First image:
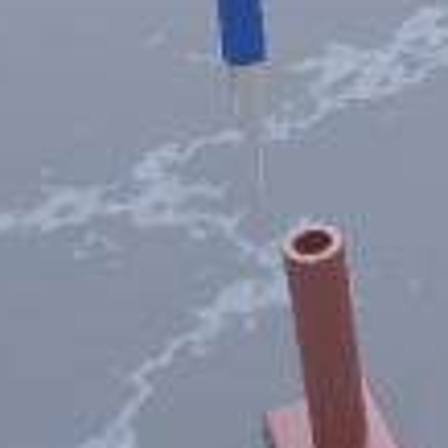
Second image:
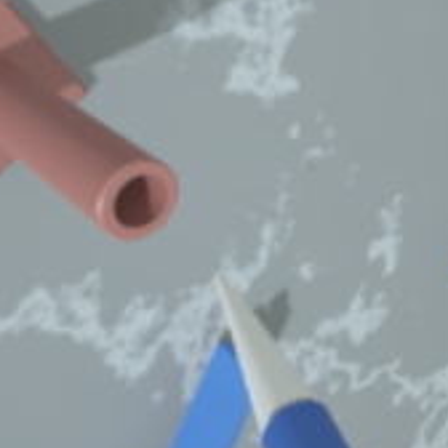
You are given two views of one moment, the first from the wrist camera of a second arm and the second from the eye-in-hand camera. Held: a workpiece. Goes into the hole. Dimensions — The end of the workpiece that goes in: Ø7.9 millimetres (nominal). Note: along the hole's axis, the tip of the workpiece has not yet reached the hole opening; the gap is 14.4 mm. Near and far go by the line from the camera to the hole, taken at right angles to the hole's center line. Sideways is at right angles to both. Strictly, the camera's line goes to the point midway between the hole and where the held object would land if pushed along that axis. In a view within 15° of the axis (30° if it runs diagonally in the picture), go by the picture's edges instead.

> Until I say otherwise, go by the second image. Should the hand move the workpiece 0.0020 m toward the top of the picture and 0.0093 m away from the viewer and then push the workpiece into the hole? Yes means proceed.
No. That move goes the wrong way. Swing the workpiece's tail end 16° toward the top of the picture and 8° away from the viewer, pivoting on its tip. Move the workpiece 0.0020 m toward the top of the picture and 0.0093 m toward the viewer. Then push it straight in.
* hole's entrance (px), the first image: [312, 242]
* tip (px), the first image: [259, 199]
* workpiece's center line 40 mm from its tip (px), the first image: [240, 12]
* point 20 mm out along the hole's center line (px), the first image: [301, 167]
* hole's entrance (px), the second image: [141, 201]
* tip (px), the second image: [221, 279]
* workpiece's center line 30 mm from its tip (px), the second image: [294, 424]
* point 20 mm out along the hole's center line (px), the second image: [215, 256]
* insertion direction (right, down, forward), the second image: [-0.71, -0.33, 0.62]
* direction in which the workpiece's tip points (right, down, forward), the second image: [-0.47, -0.45, 0.76]
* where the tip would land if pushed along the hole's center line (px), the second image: [170, 240]
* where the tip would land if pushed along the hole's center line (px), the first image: [268, 252]

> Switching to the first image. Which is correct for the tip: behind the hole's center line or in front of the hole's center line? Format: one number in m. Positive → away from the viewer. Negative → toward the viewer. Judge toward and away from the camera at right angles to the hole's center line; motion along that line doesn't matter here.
-0.0007
